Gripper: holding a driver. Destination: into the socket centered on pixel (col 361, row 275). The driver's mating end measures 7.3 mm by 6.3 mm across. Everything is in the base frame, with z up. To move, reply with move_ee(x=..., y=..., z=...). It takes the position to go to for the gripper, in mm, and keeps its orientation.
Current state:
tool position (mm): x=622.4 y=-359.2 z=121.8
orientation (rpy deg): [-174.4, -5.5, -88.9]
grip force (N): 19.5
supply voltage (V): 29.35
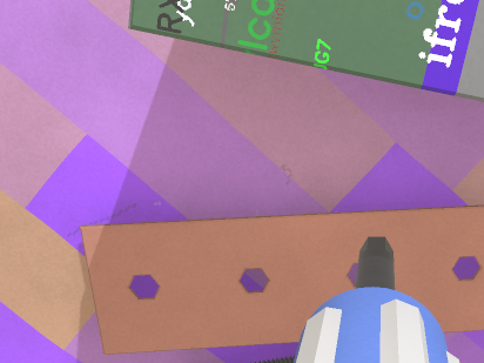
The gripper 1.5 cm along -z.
move_ee(x=622.4, y=-359.2, z=106.8)

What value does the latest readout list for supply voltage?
29.35 V
